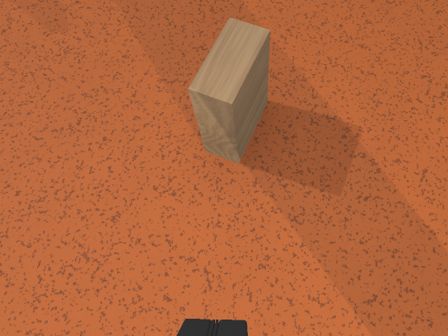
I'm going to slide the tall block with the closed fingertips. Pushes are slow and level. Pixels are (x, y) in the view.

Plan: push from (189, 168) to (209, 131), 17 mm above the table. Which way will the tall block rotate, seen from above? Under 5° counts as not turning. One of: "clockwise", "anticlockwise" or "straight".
clockwise
